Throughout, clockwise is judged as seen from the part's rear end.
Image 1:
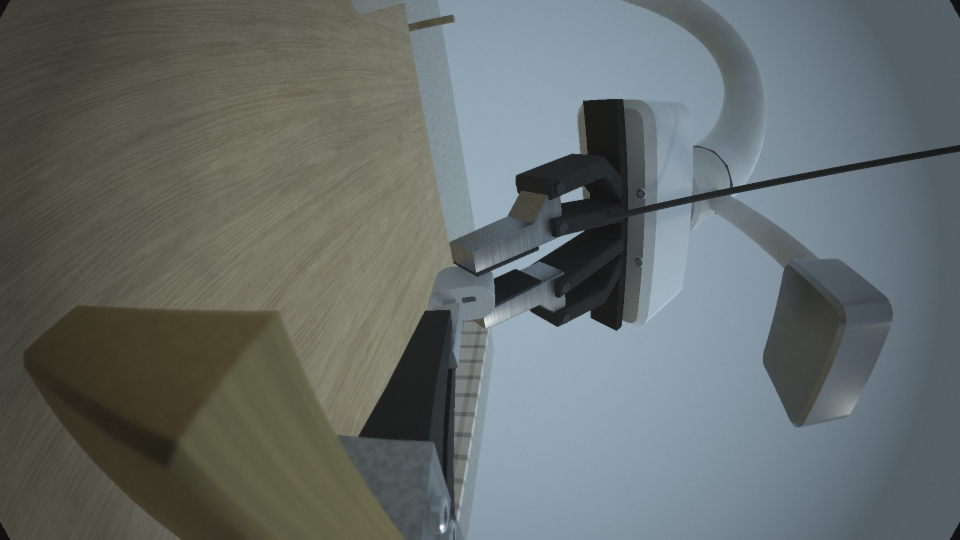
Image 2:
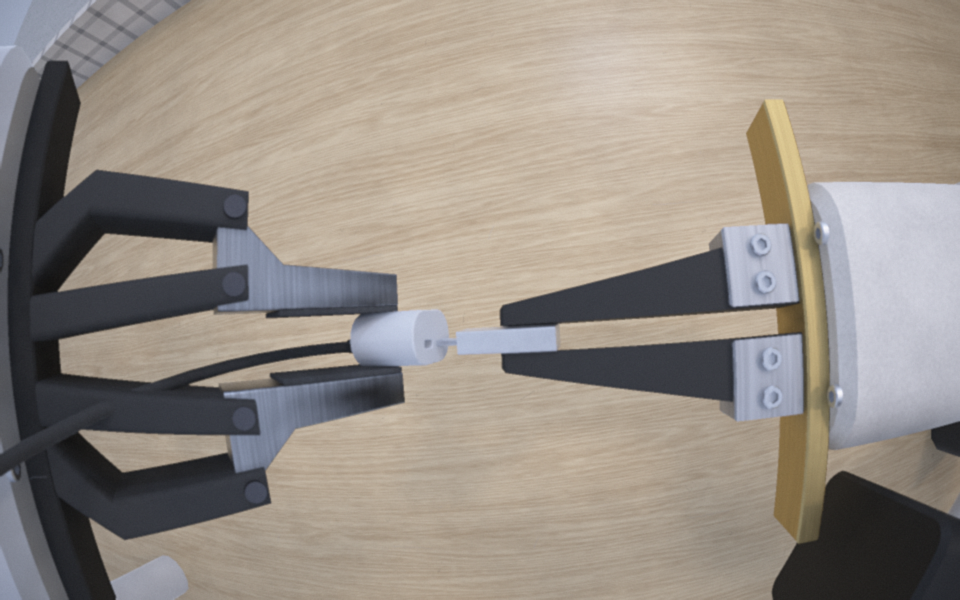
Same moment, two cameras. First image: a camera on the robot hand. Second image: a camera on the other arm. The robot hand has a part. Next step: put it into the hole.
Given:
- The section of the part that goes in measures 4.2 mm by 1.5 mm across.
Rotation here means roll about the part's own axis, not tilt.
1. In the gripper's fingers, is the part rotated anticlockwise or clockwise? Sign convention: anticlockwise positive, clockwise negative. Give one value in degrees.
8

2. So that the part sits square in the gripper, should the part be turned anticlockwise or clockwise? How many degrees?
Clockwise, 8°

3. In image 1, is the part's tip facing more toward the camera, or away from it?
Away
